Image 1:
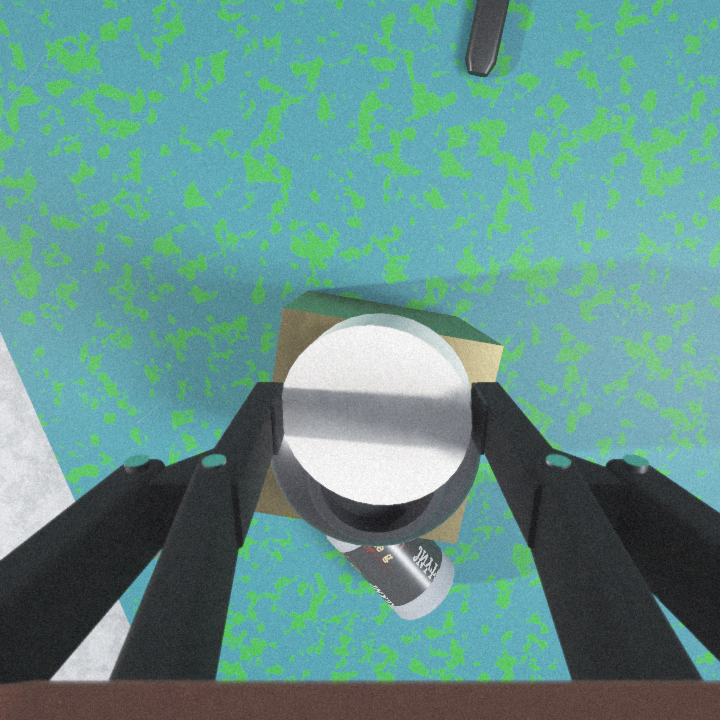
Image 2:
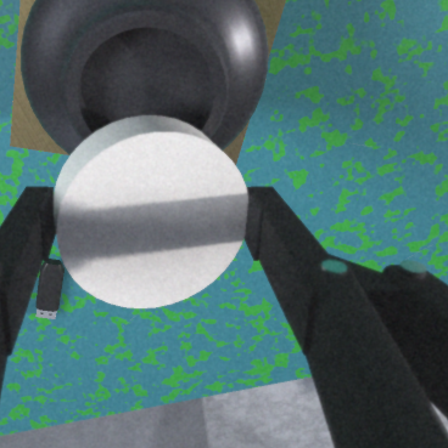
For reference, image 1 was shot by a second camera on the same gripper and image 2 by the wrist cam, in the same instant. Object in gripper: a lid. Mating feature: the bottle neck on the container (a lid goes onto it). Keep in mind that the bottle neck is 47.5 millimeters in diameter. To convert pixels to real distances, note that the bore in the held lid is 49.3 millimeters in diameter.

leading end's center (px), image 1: (381, 399)
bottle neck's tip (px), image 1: (377, 479)
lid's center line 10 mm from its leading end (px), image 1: (376, 412)
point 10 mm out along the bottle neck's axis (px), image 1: (379, 494)
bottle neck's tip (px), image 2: (146, 96)
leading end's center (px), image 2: (143, 201)
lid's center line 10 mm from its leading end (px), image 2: (151, 216)
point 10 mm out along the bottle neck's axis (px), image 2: (147, 109)
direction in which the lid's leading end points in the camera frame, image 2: [-0.20, -0.36, 0.91]
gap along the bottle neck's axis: 7.8 mm
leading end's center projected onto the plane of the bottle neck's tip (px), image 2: (142, 188)
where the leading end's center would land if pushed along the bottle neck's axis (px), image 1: (380, 392)
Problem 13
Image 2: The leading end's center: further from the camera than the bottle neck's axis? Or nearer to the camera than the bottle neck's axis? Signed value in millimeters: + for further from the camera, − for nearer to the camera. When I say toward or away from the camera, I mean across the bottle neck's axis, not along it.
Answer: +30.2
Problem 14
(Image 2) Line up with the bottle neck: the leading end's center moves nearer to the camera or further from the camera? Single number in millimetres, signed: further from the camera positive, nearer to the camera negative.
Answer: -30.2
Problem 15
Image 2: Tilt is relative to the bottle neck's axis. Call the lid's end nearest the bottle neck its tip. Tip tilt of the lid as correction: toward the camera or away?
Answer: As correction, the tip should be tilted 5° toward the camera.
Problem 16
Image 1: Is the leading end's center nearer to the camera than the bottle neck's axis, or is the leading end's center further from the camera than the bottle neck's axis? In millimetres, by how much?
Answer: 30.0 mm nearer
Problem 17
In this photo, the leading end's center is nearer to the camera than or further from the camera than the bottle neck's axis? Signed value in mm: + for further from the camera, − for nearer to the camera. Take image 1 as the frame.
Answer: -30.0
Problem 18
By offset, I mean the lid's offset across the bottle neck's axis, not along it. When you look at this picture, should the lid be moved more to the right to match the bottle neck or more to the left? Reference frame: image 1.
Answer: left
